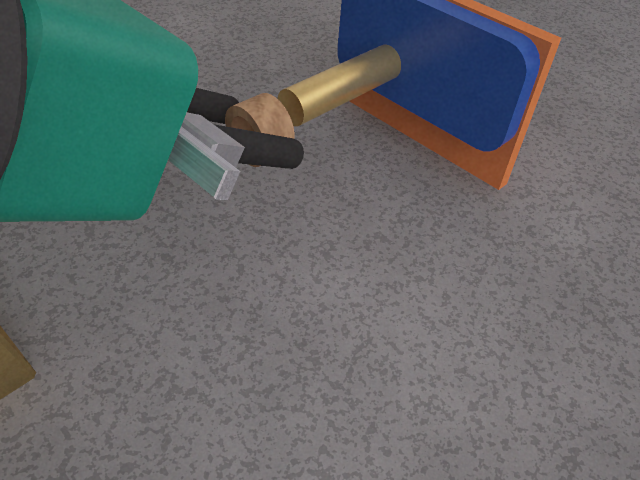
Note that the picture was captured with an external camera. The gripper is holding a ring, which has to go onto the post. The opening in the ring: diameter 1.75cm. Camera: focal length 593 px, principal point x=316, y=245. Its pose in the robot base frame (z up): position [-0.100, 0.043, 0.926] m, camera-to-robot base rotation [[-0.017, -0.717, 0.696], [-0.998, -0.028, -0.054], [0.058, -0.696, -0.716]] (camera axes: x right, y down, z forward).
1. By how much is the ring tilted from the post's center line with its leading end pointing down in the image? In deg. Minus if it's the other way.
0.4
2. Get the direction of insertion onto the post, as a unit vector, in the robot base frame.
[0.68, -0.73, 0.00]
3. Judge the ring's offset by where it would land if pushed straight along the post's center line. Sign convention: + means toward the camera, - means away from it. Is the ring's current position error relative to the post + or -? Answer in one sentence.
The error is -.
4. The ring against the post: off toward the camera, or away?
away
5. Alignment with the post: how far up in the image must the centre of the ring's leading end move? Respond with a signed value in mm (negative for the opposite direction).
2.8
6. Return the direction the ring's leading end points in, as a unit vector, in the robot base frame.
[0.67, -0.74, 0.00]
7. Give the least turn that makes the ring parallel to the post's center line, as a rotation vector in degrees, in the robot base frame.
[0, 0, 1]
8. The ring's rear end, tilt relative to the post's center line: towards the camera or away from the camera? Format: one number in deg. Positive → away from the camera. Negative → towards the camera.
0.8
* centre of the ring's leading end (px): x=274, y=123
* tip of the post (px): x=290, y=108
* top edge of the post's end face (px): x=281, y=89
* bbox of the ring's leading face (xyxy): [254, 92, 295, 152]
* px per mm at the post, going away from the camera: 1.4
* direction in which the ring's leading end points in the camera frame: [0.73, -0.46, 0.51]
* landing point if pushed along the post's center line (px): x=291, y=115
